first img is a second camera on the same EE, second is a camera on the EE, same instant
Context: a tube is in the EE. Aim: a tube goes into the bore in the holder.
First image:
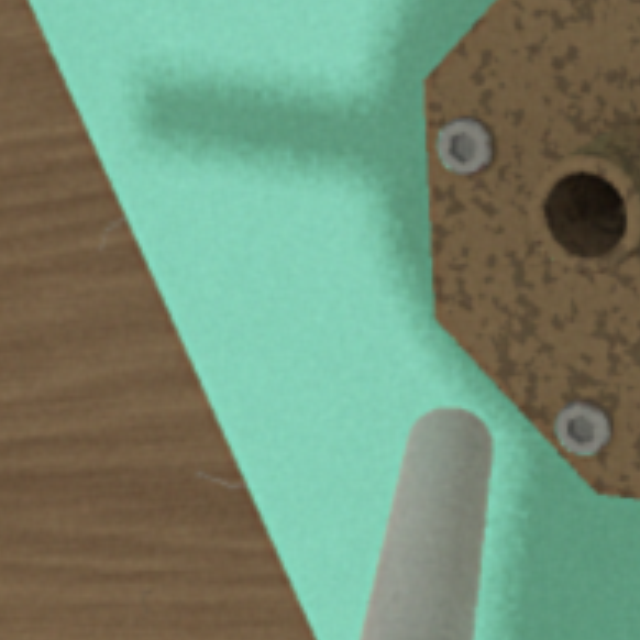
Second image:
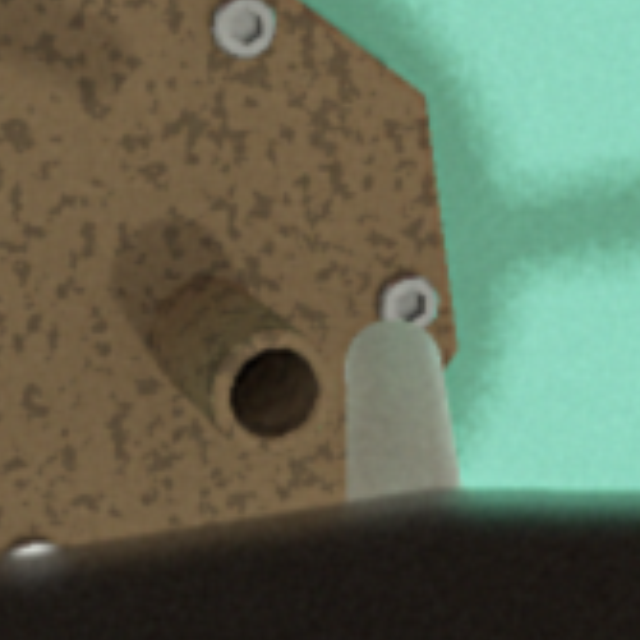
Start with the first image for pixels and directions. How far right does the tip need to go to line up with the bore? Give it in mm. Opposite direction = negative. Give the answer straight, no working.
0.0
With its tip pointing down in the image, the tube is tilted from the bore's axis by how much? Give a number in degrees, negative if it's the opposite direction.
-1
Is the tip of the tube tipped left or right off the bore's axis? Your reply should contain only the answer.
left
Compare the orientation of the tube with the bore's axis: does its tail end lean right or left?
right
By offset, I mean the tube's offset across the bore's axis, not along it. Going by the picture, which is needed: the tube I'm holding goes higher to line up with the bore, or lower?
higher
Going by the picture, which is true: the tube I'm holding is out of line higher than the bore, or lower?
lower
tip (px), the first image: (450, 447)
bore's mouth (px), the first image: (584, 216)
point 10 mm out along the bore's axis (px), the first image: (547, 241)
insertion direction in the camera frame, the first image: [0.34, -0.27, 0.90]
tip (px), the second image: (393, 364)
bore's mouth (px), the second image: (275, 394)
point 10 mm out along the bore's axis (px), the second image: (311, 425)
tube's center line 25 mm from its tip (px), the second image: (404, 488)
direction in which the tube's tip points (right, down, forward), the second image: [0.00, -0.17, 0.98]
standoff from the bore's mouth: 32.6 mm
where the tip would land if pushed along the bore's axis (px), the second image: (260, 271)
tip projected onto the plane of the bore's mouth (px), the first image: (583, 330)
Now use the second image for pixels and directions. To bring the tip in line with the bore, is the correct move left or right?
right
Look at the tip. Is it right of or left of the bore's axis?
left
